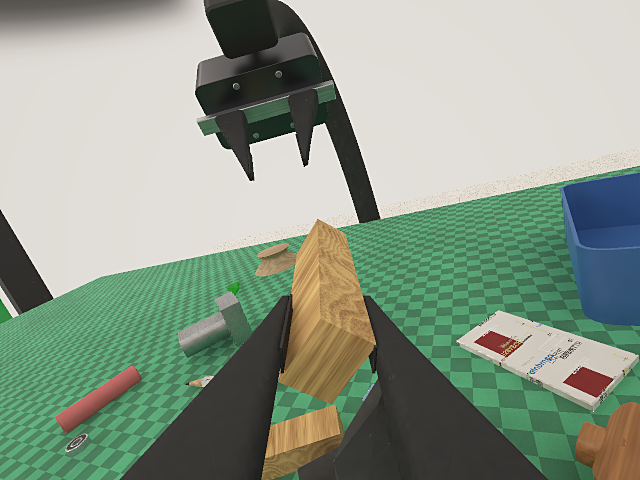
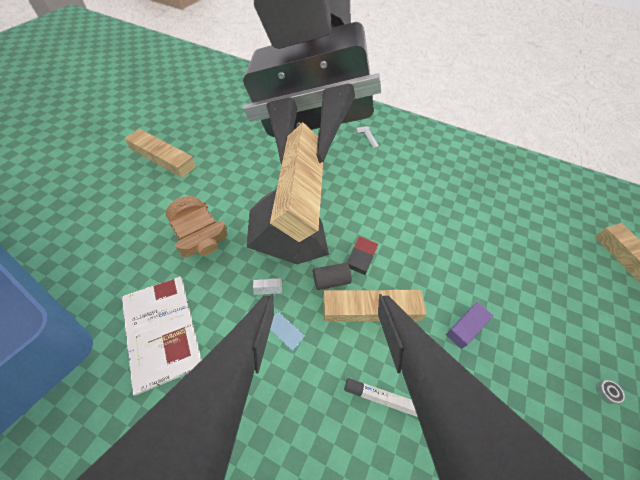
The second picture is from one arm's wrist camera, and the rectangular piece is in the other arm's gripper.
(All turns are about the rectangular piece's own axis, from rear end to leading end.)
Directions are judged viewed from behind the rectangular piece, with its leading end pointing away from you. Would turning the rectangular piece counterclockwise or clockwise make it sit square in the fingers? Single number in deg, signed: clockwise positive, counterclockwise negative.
-29

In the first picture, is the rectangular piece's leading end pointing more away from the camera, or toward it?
away
